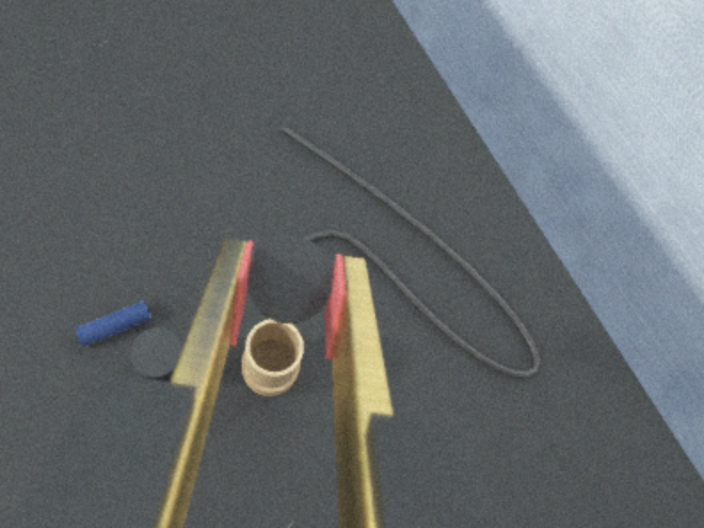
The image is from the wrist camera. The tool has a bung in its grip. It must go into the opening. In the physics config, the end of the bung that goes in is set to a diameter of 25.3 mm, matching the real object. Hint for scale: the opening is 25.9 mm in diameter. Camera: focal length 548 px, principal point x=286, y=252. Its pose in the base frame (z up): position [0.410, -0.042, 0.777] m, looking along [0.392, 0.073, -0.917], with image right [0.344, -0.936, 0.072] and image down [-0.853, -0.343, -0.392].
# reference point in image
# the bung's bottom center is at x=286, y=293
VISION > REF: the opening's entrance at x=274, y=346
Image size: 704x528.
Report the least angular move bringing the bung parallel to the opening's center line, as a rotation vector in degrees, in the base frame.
[-2, 12, 0]
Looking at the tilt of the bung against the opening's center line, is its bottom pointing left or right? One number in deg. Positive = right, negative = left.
+2
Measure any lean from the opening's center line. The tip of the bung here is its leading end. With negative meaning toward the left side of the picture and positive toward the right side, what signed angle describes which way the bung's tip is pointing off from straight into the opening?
+2°
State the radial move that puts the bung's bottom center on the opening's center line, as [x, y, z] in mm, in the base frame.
[-0.1, 0.0, 0.0]
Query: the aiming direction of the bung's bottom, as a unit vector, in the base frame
[0.21, 0.03, -0.98]
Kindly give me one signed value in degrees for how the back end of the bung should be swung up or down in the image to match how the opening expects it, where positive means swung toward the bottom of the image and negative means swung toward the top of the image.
-12°
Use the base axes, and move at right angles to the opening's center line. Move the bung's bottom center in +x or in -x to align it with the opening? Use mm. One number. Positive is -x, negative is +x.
+0.1
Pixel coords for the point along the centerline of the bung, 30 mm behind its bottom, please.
x=289, y=281
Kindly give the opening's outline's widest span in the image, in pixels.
50 px
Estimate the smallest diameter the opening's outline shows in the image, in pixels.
49 px
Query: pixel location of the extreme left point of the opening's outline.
x=249, y=346
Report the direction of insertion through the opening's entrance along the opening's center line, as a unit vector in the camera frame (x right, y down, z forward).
[-0.07, 0.39, 0.92]
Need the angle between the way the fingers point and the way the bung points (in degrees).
37 degrees
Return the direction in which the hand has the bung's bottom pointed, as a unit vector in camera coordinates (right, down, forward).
[-0.03, 0.20, 0.98]
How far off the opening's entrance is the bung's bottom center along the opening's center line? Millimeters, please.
Unclear from nearly end-on: about 73 to 103 mm. A side view would help.
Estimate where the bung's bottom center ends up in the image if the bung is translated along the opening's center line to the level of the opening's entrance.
x=274, y=346
